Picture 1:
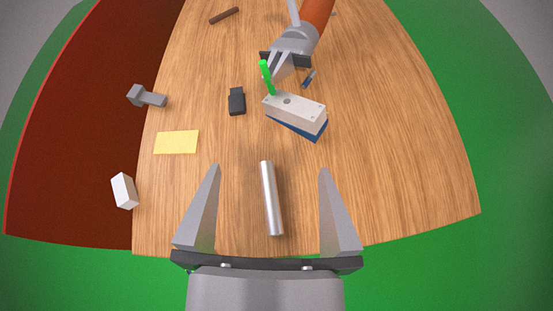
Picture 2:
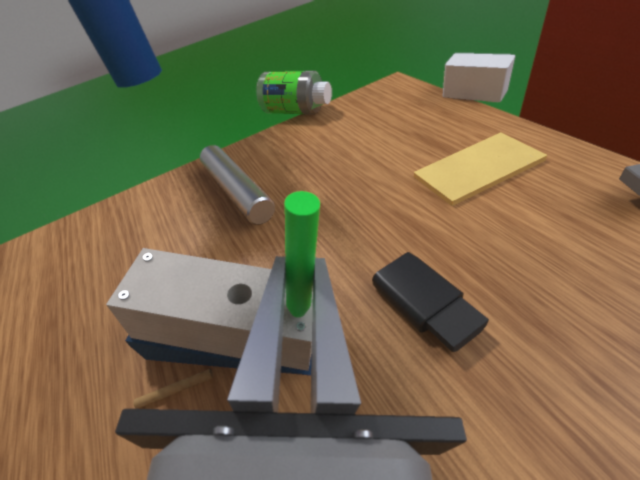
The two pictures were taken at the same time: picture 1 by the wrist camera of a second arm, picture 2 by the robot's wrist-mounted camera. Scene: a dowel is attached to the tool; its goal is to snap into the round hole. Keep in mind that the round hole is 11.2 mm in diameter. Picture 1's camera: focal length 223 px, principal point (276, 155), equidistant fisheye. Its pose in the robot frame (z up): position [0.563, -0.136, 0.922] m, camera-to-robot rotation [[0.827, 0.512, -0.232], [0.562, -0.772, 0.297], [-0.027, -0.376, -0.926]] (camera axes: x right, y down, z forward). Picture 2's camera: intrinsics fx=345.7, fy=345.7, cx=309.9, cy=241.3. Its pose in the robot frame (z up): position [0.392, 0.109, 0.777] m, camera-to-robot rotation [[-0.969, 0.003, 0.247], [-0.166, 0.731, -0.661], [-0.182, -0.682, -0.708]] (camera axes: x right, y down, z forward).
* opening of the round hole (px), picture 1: (286, 101)
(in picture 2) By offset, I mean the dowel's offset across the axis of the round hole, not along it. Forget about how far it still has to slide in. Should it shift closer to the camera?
No
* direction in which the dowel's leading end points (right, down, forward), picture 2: [-0.05, 0.66, 0.75]
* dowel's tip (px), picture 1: (273, 94)
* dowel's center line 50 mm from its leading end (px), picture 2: (301, 232)
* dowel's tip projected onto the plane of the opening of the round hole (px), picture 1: (273, 94)
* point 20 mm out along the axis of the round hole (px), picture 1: (284, 91)
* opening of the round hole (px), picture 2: (239, 293)
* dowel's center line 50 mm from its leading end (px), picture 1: (264, 69)
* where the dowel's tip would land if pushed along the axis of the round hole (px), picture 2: (298, 310)
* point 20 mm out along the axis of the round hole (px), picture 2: (234, 266)
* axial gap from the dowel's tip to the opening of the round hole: 0.2 mm
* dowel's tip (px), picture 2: (298, 310)
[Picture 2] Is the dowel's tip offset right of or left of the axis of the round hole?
right
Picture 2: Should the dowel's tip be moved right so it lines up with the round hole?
no
